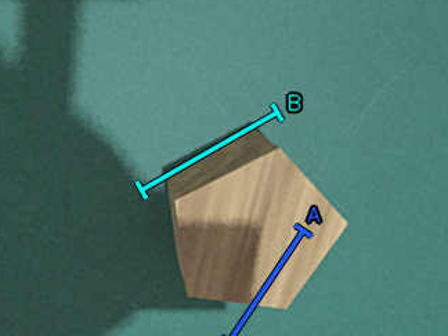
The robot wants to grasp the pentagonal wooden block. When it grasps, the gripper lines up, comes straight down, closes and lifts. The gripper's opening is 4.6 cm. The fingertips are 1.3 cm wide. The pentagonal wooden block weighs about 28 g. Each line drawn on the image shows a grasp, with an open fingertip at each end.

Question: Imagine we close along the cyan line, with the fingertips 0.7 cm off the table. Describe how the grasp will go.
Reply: It's held firmly, and lifts cleanly.
